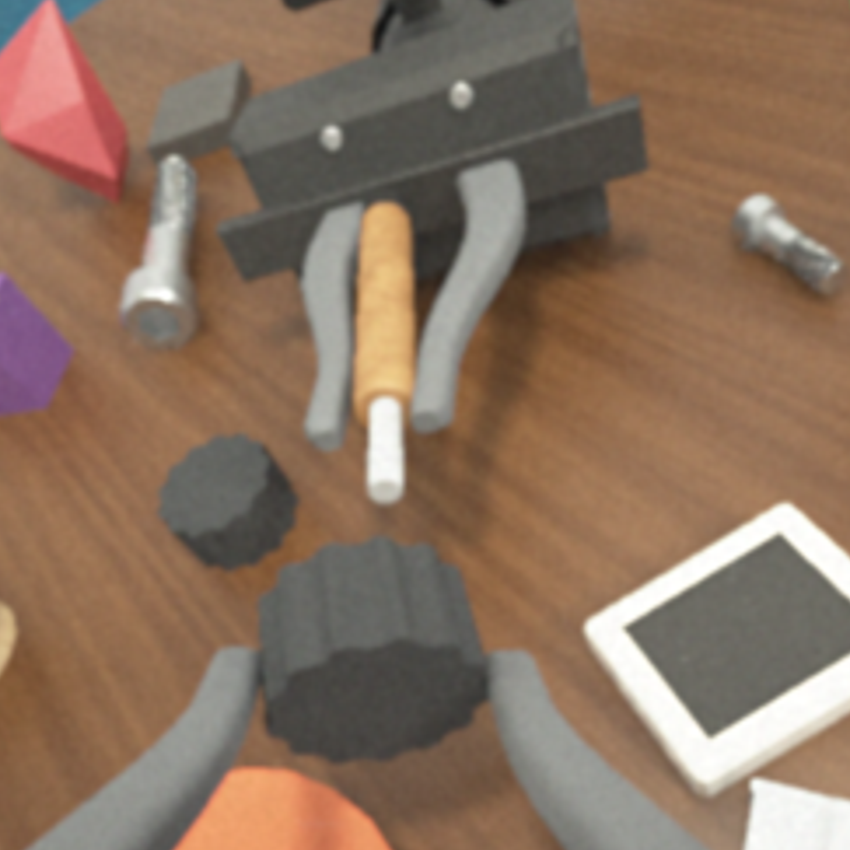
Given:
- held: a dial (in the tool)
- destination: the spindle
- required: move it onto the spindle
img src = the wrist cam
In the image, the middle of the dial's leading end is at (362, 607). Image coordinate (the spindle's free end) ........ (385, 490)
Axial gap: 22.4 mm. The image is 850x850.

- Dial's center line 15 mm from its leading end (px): (376, 689)
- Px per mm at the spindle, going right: 5.8
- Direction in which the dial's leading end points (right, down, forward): [-0.16, -0.72, 0.67]
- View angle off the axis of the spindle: 44.2 deg
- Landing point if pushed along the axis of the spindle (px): (365, 506)

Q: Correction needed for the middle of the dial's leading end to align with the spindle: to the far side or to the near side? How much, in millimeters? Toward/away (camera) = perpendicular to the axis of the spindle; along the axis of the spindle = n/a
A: Near side, 4 mm

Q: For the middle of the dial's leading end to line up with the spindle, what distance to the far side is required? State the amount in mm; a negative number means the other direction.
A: -4

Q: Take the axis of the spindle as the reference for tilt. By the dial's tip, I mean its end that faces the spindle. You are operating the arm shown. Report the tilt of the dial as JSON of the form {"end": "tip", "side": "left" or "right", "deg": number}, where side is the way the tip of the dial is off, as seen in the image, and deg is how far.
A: {"end": "tip", "side": "left", "deg": 8.8}

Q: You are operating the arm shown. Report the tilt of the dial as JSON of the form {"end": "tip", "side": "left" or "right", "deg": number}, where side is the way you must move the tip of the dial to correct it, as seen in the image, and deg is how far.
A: {"end": "tip", "side": "right", "deg": 8.8}

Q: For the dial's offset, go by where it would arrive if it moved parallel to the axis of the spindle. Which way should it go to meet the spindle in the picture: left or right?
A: Right

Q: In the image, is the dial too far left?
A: Yes
